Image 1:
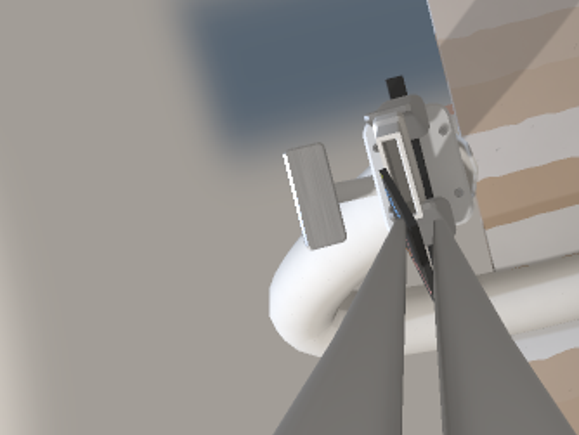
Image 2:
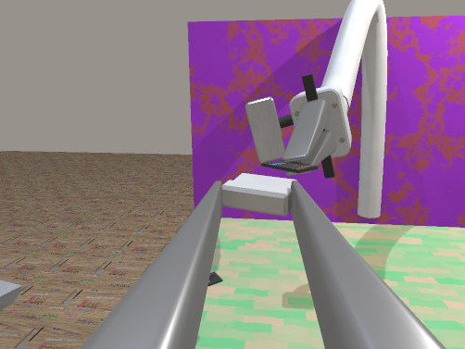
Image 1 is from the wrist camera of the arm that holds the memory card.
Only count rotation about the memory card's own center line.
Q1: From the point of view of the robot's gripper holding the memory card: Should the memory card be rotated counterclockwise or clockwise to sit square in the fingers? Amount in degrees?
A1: clockwise, 15°
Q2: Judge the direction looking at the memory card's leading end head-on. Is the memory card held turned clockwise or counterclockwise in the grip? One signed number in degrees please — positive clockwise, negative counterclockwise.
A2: 15
